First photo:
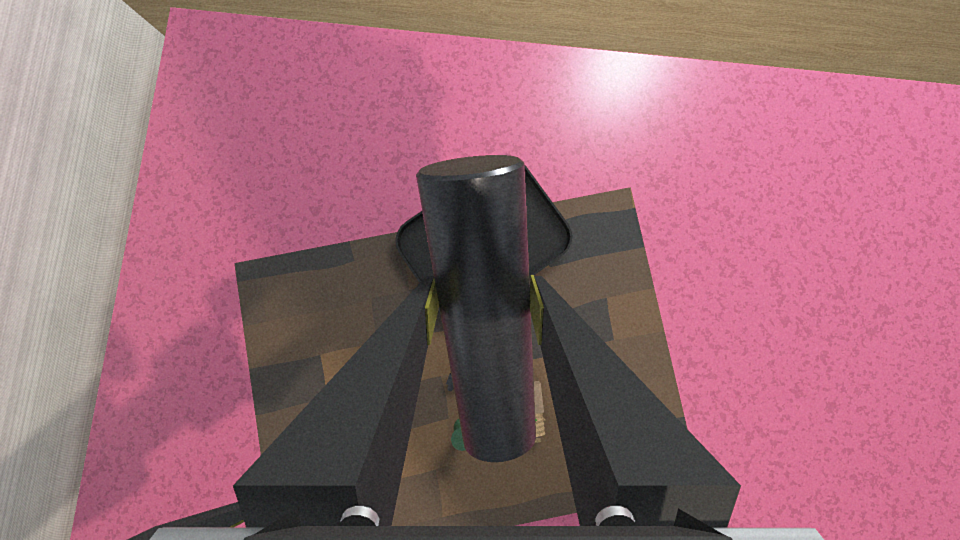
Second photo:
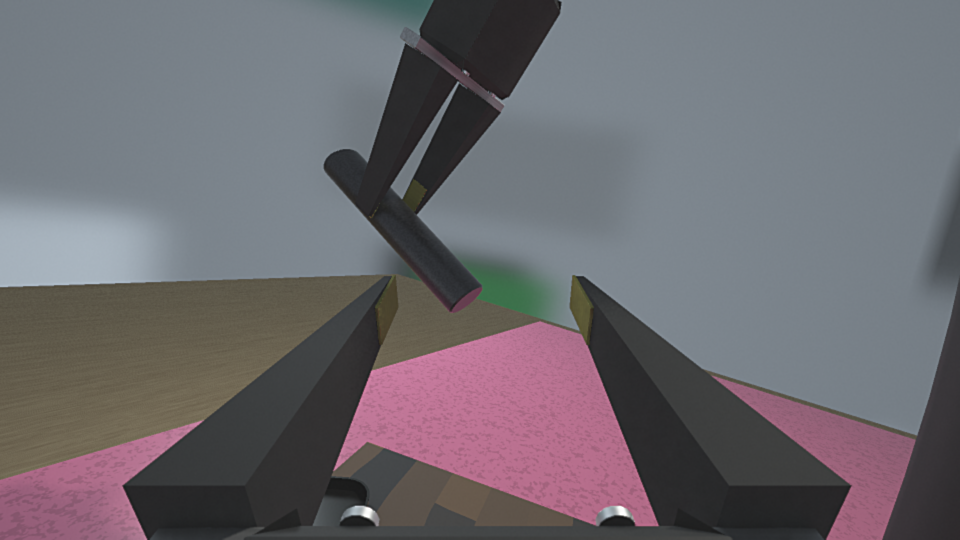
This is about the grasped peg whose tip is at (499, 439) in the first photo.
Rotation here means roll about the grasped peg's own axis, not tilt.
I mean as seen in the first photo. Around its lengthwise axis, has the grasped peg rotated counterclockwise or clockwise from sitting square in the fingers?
counterclockwise
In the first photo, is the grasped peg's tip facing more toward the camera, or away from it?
away
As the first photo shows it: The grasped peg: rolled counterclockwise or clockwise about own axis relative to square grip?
counterclockwise
